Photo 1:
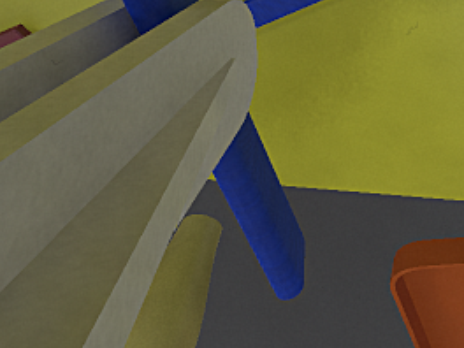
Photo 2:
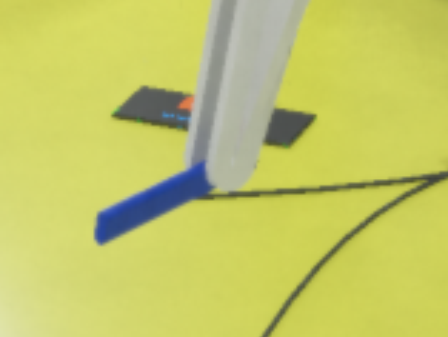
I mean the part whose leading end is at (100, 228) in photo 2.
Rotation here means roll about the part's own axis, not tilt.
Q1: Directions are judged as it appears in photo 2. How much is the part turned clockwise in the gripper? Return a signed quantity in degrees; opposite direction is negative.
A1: 14

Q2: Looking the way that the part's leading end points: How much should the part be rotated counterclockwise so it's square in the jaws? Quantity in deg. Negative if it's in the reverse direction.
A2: -14

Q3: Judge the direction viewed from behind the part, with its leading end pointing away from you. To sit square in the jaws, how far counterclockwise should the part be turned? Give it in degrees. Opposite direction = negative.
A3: -14
